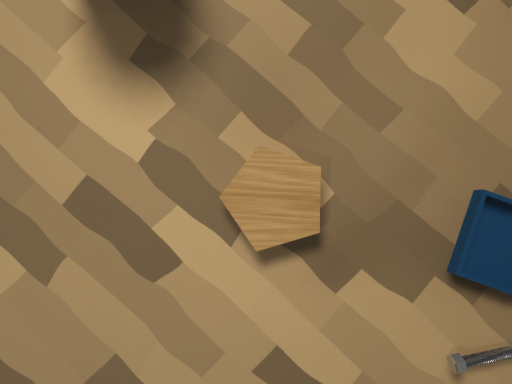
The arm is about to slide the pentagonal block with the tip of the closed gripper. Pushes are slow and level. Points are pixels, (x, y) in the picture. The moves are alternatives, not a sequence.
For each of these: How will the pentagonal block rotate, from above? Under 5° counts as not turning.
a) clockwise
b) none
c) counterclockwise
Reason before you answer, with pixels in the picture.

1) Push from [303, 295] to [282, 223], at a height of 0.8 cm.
Center of mass: [274, 198]
Looking along the push, its line passes 0.1 cm right of the center of mass.
That leaves almost no lever to turn it.
Answer: b

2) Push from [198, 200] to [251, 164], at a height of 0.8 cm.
Center of mass: [274, 198]
Looking along the push, its line passes 3.1 cm left of the center of mass.
Pushing on the left turns it clockwise.
Answer: a

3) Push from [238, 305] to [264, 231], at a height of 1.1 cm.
Center of mass: [274, 198]
Looking along the push, its line passes 0.1 cm right of the center of mass.
That leaves almost no lever to turn it.
Answer: b
